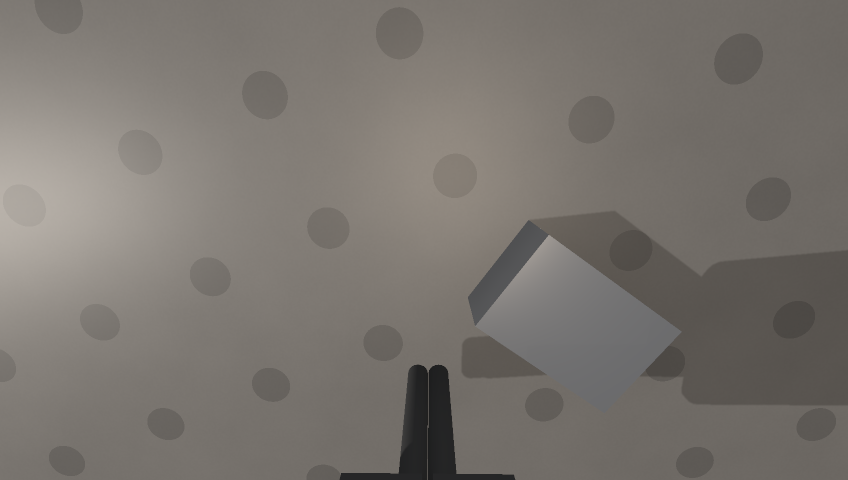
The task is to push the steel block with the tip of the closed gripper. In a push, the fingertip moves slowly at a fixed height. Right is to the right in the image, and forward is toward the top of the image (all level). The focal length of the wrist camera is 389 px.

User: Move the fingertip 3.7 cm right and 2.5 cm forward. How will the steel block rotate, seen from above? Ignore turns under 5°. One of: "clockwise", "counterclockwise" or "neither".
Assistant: clockwise

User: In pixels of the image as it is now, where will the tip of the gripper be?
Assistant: (549, 314)

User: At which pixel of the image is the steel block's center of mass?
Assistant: (565, 312)

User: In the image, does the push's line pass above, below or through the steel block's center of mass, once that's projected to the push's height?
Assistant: Above it
